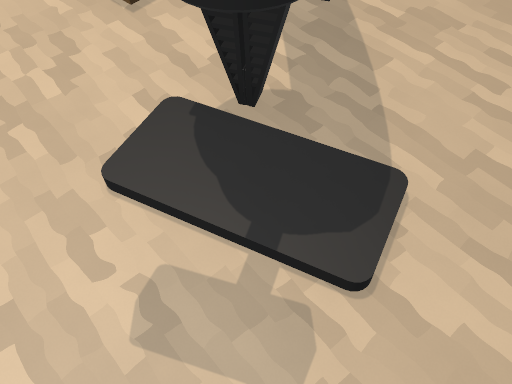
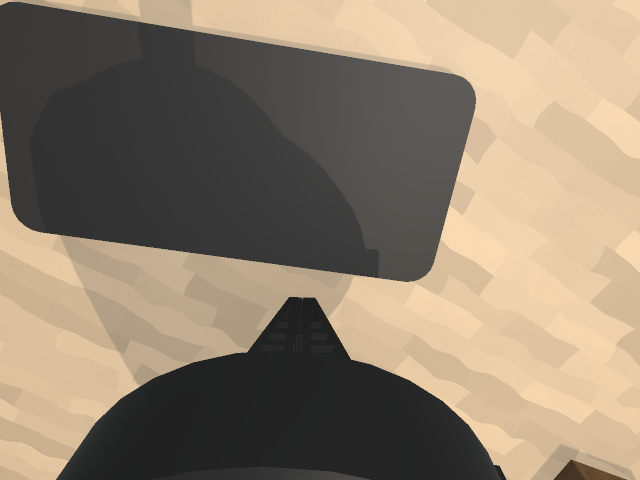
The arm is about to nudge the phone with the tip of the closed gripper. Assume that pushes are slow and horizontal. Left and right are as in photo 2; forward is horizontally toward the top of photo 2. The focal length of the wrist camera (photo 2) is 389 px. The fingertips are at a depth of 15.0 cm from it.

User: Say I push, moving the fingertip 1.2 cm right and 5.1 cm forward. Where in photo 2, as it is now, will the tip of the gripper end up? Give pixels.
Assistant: (336, 180)

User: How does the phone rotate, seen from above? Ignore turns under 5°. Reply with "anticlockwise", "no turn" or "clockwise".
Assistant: anticlockwise

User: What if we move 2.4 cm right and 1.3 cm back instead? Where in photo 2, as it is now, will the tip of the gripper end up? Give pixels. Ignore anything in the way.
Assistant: (363, 340)

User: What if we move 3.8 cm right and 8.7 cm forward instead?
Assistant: (419, 64)

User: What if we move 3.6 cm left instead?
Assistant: (208, 313)
